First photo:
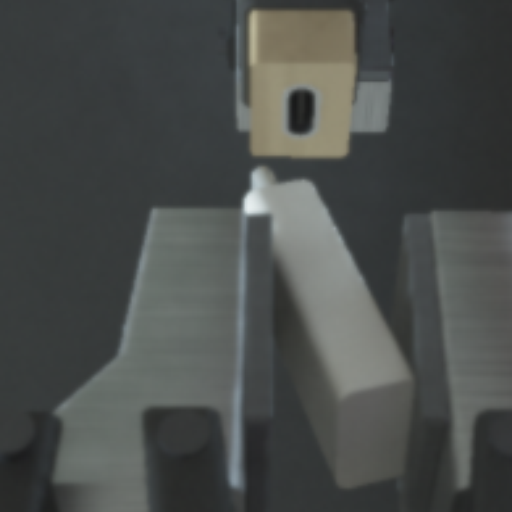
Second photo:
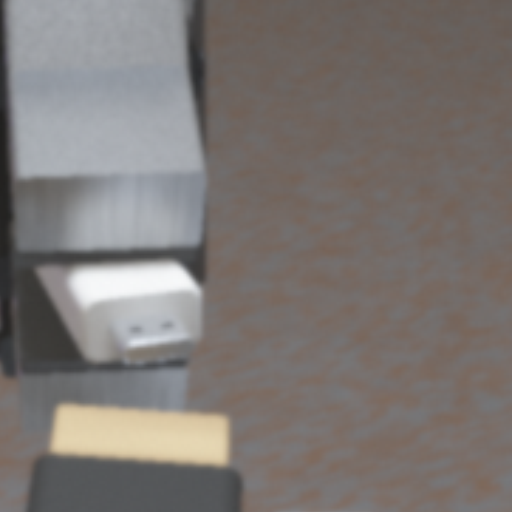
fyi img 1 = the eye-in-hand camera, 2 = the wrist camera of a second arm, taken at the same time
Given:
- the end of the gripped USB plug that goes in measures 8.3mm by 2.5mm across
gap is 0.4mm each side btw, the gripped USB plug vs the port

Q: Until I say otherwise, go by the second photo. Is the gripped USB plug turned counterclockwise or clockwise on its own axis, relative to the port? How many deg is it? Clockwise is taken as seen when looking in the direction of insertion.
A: Clockwise, 1 degree
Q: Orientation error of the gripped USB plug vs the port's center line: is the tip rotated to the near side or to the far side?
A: Near side
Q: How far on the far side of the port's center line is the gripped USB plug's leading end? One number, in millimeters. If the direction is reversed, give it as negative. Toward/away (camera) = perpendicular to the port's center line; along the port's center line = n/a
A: -4.8
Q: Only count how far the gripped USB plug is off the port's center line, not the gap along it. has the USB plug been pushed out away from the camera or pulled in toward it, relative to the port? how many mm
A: pulled in toward the camera, 4.8 mm
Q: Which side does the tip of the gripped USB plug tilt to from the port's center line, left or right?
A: Right
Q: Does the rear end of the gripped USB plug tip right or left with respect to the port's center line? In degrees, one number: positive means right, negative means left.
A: -17
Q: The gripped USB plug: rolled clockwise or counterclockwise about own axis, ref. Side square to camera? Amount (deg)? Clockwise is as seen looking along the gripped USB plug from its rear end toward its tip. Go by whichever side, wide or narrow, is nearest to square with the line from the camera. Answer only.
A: Counterclockwise, 31 degrees
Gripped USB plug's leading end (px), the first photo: (261, 194)
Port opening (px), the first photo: (301, 112)
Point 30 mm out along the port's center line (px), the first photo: (304, 329)
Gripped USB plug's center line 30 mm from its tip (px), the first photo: (343, 366)
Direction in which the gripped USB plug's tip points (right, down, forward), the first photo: [-0.29, -0.65, 0.70]
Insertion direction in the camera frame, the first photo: [-0.01, -0.87, 0.49]
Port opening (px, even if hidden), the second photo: (139, 453)
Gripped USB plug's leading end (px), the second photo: (159, 350)
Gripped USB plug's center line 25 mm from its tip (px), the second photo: (104, 269)
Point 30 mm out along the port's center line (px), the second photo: (155, 277)
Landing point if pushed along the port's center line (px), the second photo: (153, 421)
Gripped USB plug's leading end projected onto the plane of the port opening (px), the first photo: (261, 118)
